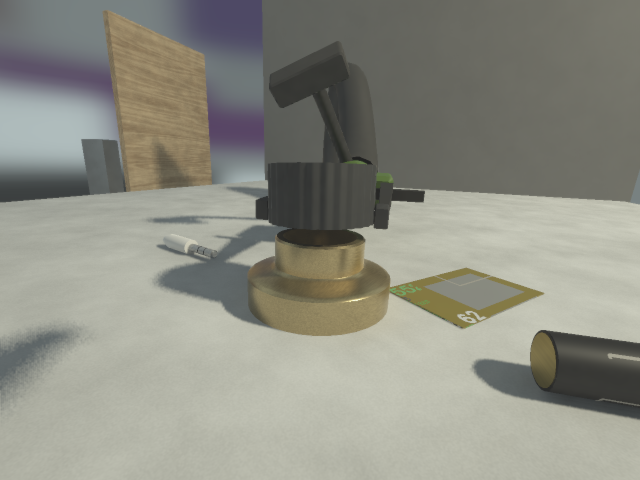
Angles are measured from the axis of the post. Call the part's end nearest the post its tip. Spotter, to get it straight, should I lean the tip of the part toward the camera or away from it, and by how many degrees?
Away from the camera, 3°

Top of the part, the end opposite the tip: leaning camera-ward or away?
Away

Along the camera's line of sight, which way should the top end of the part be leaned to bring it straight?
Toward the camera
